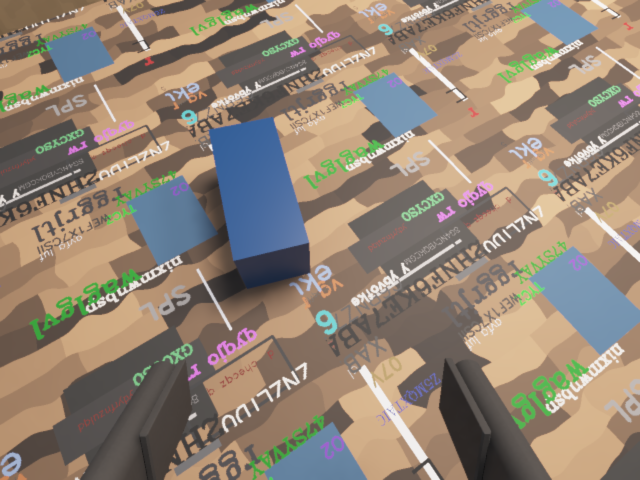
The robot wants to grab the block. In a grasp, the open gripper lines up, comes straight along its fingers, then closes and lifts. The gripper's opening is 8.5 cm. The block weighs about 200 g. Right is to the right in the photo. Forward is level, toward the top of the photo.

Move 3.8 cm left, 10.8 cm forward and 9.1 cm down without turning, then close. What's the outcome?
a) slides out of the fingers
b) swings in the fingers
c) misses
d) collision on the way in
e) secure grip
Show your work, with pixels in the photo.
Open fingertips: (196, 227) and (323, 226)
Their height above the table: 2.6 cm
Way in: clear.
The fingers overlap it by 4.1 cm from their tips.
Width at the pads: 5.1 cm
Once gripped, the pads press on it head-on.
Weight: about 200 g
Center of mass: (260, 202)
The pads can hold that.
Answer: e
